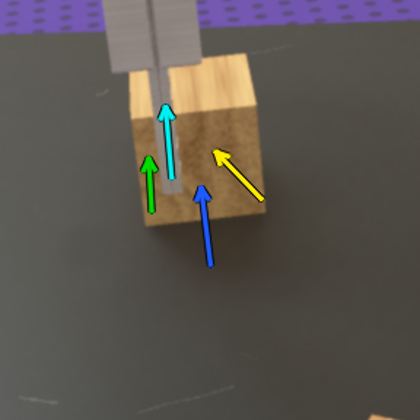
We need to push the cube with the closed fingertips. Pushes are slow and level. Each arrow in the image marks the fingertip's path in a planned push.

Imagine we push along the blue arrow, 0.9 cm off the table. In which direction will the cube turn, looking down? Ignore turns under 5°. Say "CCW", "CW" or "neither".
neither
